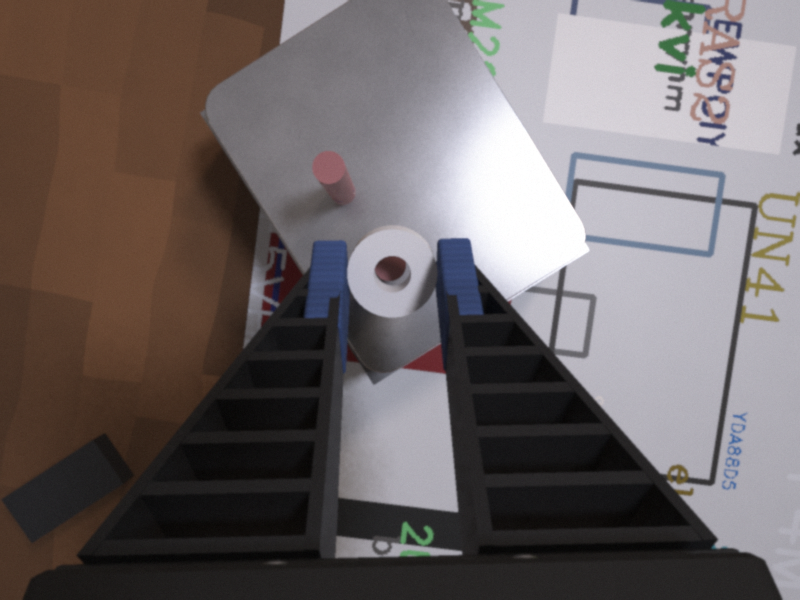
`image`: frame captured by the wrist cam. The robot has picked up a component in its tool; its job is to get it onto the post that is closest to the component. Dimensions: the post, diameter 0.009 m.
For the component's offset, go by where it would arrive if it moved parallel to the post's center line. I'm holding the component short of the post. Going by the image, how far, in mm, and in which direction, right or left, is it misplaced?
1 mm, right

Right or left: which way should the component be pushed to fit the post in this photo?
It should be pushed to the left.

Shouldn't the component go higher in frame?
Yes

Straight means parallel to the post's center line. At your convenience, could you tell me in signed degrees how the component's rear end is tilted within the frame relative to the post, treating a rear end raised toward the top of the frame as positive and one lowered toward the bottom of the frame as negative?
-13°

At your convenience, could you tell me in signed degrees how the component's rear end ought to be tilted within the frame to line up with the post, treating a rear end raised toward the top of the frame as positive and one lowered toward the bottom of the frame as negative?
+13°
